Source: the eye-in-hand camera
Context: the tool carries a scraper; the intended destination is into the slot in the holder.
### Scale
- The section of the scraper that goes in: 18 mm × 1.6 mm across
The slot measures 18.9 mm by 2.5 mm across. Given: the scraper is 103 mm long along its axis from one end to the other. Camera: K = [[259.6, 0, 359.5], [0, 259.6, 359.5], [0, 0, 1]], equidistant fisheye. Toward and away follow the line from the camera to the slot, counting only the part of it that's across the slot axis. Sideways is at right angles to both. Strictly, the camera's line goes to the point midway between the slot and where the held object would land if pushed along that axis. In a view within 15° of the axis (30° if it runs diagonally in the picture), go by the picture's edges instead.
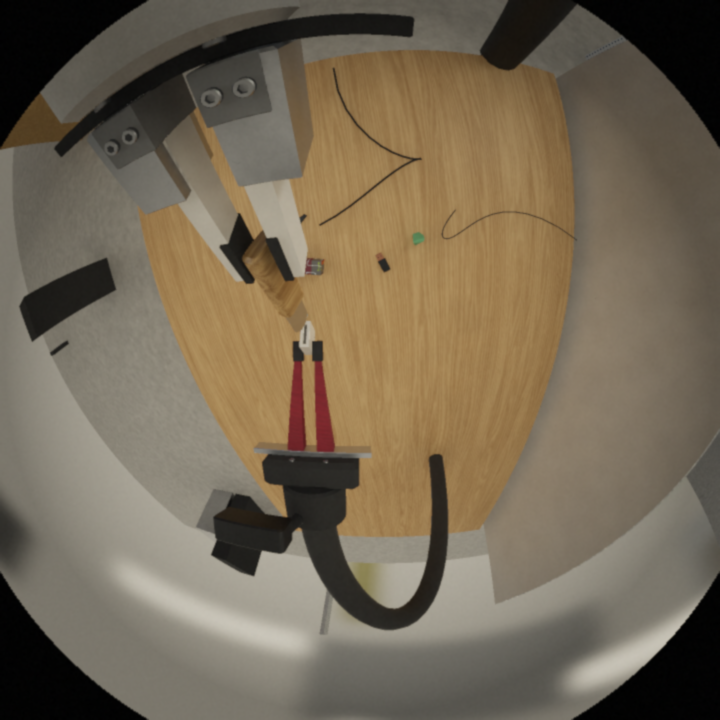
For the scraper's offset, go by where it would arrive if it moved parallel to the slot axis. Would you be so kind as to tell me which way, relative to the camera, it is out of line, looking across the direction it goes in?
Toward the camera
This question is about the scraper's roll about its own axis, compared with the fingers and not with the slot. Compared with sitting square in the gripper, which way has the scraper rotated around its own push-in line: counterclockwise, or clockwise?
It has rotated clockwise, by 24 degrees.
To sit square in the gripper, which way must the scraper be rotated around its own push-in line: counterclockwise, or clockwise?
It must be rotated counterclockwise, by 24 degrees.
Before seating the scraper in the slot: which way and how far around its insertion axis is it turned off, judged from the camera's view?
clockwise 24°
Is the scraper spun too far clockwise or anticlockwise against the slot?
clockwise
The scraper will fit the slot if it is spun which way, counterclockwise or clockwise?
counterclockwise
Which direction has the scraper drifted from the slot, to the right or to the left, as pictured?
It has drifted to the right.
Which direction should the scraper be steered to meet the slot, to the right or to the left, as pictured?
It should be steered to the left.
